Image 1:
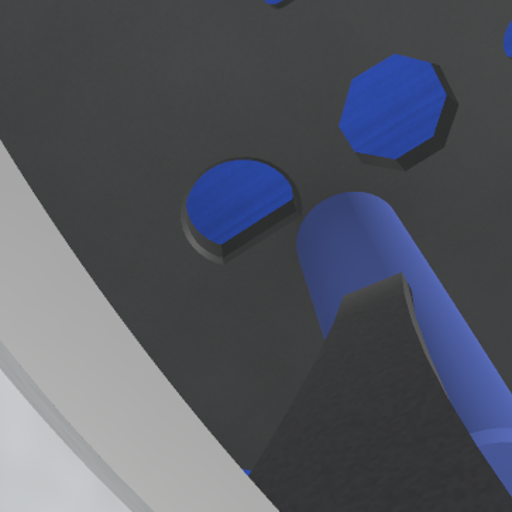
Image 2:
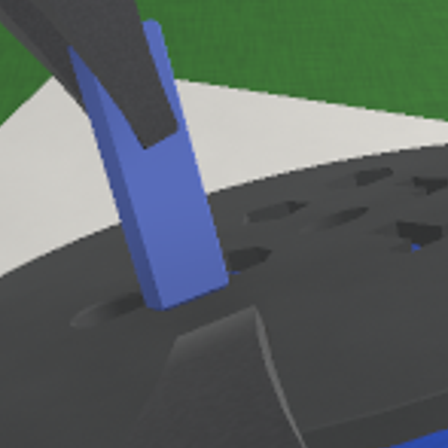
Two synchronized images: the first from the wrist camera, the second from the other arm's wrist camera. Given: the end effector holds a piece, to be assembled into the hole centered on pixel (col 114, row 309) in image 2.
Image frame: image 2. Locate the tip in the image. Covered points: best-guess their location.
(188, 295)
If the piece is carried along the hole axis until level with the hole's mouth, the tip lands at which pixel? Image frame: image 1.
(346, 235)
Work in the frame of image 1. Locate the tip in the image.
(347, 237)
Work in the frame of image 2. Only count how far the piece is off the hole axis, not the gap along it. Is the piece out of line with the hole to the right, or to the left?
right
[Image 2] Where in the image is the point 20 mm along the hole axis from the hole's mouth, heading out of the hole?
(92, 239)
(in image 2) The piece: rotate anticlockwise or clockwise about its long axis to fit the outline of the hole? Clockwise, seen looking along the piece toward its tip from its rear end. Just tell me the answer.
Anticlockwise
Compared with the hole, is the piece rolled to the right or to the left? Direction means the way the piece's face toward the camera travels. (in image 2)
Left
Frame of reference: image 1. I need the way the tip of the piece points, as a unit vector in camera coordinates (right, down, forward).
[-0.25, -0.48, 0.84]
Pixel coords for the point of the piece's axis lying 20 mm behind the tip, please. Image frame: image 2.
(167, 222)
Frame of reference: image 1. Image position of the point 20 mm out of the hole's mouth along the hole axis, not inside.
(250, 266)
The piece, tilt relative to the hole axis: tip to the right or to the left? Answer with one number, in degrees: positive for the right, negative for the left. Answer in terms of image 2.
0
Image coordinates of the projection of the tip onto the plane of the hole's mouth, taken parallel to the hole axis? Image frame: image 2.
(189, 299)
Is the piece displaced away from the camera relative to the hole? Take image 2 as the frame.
No
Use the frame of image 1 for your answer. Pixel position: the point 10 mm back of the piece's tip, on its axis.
(359, 262)
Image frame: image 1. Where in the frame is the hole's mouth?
(241, 214)
